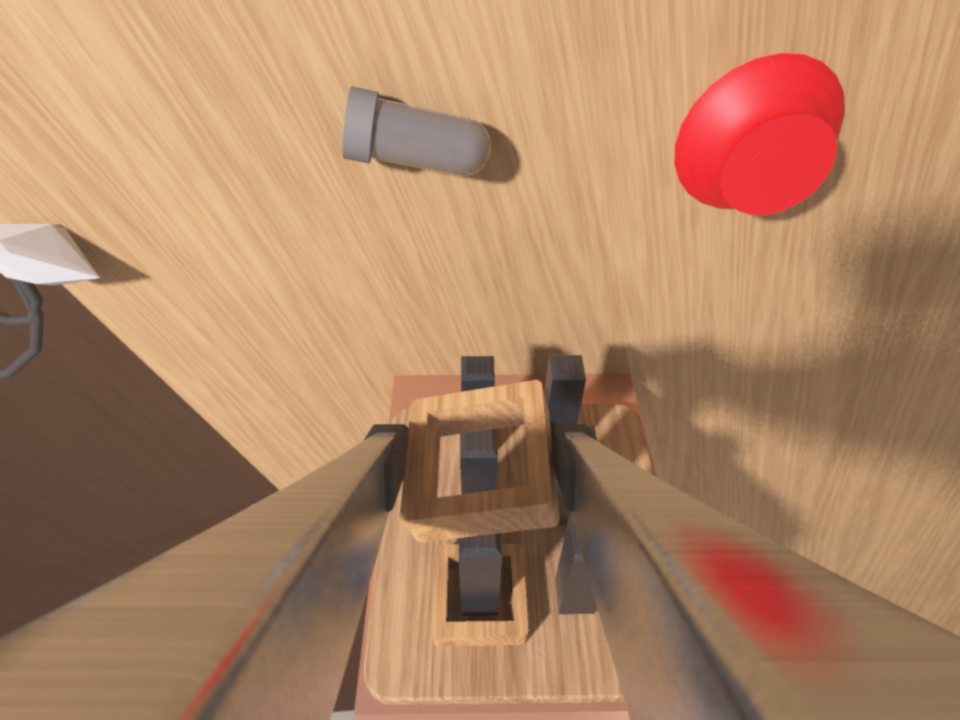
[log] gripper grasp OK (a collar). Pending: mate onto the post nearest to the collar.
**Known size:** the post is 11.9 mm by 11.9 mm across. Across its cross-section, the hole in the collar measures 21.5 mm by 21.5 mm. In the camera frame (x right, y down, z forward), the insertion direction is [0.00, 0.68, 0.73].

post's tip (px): (479, 532)

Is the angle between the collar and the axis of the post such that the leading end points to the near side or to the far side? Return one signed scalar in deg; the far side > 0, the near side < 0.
0.8

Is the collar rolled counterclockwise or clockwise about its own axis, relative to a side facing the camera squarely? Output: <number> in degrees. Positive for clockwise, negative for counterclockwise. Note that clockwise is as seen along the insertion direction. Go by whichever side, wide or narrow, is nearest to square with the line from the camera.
20.6
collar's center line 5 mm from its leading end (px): (480, 458)
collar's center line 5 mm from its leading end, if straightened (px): (485, 457)

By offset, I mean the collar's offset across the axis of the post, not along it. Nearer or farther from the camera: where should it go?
farther
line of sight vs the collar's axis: 34.2°
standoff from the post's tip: 43.1 mm

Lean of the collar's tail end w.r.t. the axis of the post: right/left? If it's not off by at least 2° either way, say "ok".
left
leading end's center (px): (485, 470)
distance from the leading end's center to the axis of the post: 7.2 mm
